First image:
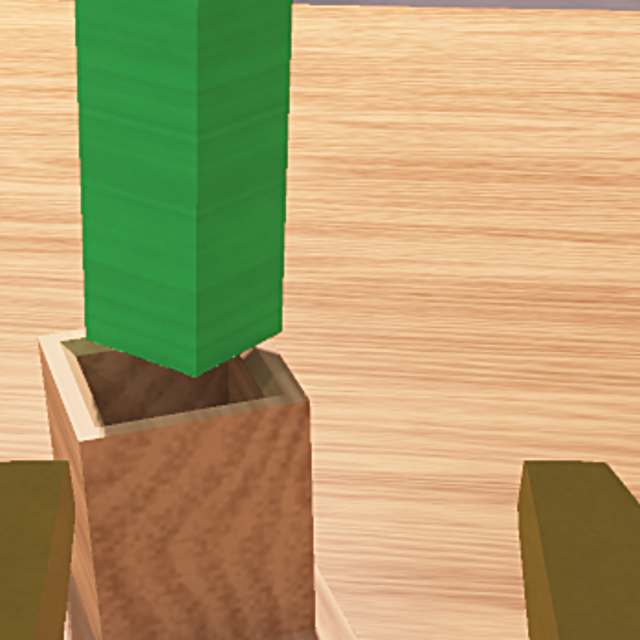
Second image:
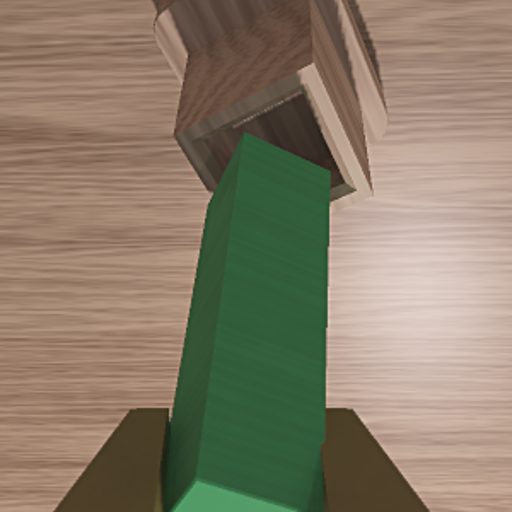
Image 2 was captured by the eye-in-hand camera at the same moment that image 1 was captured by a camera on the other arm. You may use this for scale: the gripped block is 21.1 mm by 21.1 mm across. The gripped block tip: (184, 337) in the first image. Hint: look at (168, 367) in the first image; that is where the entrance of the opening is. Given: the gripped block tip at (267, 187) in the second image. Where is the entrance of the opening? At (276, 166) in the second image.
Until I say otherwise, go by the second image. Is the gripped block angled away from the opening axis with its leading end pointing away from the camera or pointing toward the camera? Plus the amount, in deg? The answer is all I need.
Toward, 4°

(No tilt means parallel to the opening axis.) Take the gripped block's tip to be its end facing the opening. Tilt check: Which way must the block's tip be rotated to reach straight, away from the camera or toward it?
The tip must be rotated 4° away from the camera.

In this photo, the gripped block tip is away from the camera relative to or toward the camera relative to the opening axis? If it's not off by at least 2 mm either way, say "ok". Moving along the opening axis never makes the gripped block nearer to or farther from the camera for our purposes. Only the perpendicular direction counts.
Away

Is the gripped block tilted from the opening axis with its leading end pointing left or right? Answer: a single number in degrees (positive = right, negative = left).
3

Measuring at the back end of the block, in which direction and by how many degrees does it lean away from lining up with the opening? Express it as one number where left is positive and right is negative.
+3°

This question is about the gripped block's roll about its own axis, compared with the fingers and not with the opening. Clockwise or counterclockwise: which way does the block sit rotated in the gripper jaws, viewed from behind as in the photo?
Clockwise
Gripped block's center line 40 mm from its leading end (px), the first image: (184, 71)
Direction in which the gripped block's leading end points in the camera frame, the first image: [-0.04, 0.86, 0.51]
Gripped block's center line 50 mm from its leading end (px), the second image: (251, 348)
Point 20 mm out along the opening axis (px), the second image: (275, 216)
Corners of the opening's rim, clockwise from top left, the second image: (203, 145), (301, 95), (345, 187), (253, 228)
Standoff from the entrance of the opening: 3.4 mm
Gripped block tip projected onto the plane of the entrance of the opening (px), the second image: (267, 179)
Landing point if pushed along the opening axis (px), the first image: (186, 357)
